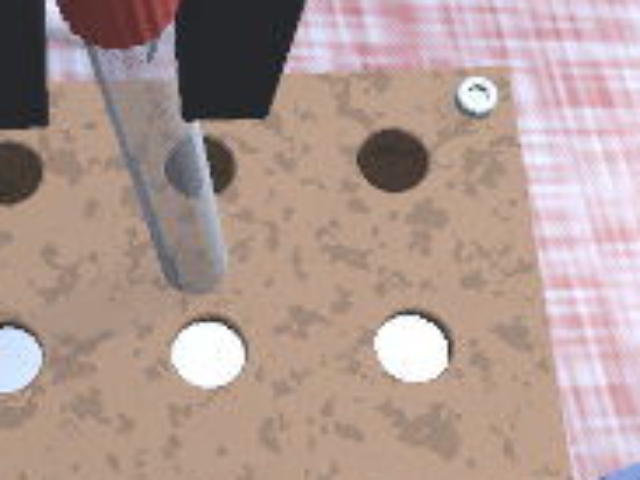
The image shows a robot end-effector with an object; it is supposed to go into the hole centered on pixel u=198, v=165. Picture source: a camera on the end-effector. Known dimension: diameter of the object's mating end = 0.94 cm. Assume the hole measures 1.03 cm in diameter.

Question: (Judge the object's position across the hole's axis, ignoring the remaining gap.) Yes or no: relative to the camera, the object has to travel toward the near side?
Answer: No
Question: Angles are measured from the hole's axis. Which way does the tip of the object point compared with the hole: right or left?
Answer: Right
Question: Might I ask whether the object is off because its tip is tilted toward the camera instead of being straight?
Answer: No
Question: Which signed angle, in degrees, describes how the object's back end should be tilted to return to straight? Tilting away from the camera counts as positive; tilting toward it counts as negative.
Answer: +4°
